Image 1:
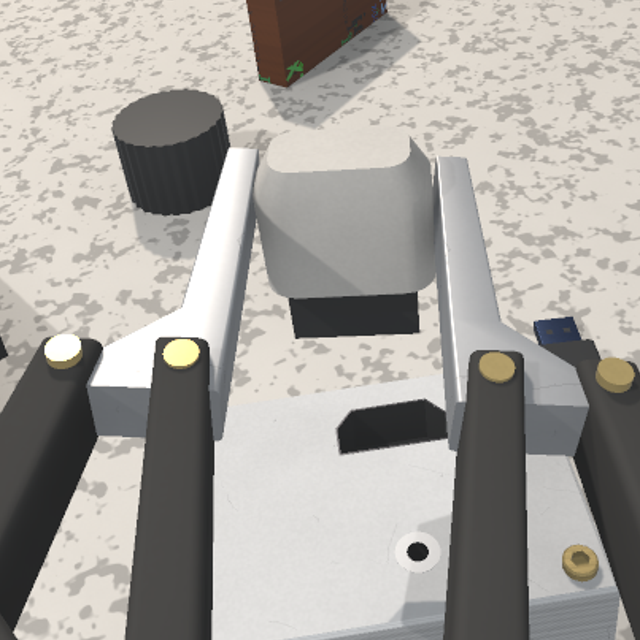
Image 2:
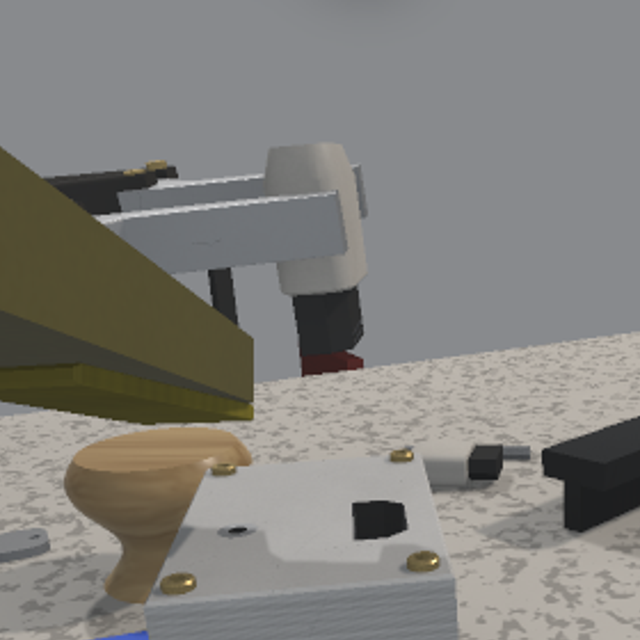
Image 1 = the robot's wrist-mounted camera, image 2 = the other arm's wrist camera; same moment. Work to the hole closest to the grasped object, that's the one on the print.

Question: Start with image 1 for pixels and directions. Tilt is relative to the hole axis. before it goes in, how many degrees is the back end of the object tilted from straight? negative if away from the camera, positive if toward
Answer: +3°
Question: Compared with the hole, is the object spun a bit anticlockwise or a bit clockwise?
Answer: clockwise
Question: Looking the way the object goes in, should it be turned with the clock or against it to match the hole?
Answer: Against it
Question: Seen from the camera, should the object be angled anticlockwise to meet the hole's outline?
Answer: Yes
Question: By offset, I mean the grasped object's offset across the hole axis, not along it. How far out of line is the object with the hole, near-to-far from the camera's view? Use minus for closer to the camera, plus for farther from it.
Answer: -6.3 mm
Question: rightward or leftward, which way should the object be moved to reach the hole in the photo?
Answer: rightward
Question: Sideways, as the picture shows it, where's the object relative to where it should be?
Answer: Too far left
